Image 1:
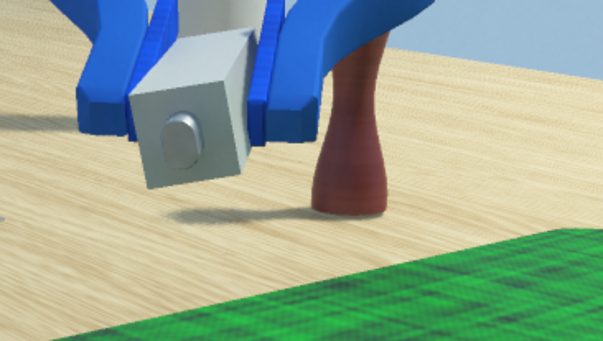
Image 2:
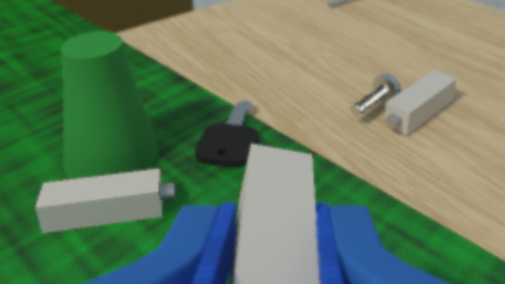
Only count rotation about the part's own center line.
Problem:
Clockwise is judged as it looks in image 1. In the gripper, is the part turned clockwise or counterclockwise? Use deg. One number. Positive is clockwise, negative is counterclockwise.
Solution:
-11.7

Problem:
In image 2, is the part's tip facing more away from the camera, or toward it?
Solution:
Away

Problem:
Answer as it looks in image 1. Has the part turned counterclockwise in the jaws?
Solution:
Yes
